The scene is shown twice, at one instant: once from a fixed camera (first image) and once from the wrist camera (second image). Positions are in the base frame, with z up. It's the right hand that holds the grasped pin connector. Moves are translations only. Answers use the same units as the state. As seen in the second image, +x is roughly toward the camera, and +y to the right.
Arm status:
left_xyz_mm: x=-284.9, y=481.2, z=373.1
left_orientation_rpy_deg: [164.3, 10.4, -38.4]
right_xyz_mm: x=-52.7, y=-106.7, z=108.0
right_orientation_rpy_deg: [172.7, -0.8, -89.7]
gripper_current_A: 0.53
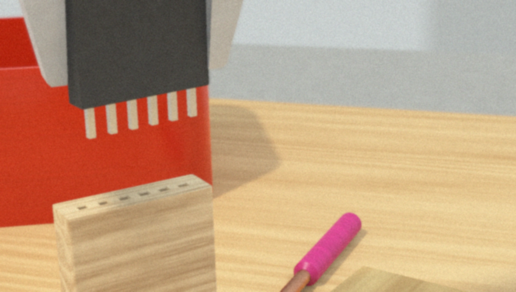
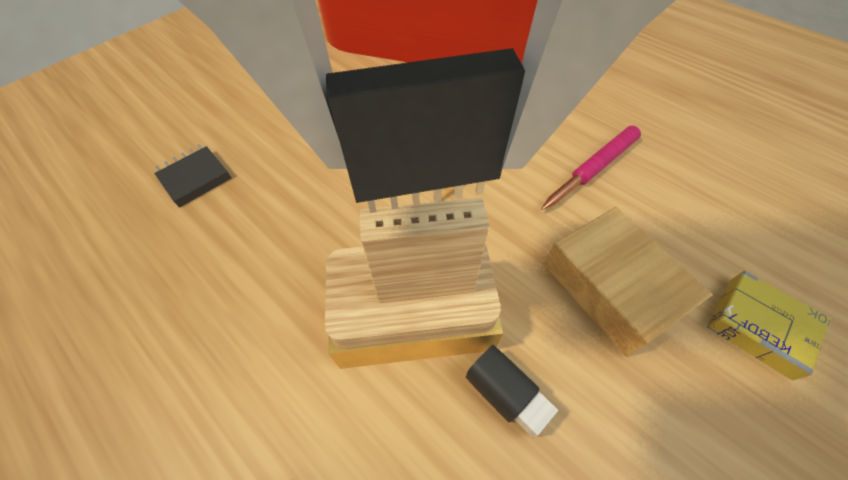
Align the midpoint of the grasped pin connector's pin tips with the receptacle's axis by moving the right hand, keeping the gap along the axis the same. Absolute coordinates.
x=-61.0, y=-107.8, z=108.0
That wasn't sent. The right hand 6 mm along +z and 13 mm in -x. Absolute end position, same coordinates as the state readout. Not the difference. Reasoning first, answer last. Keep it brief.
Now at x=-52.7, y=-106.7, z=108.0
Move by x=-13.0, y=0.0, z=6.0
x: -52.7 - 13.0 = -65.7
y: -106.7 + 0.0 = -106.7
z: 108.0 + 6.0 = 114.0
Answer: x=-65.7, y=-106.7, z=114.0
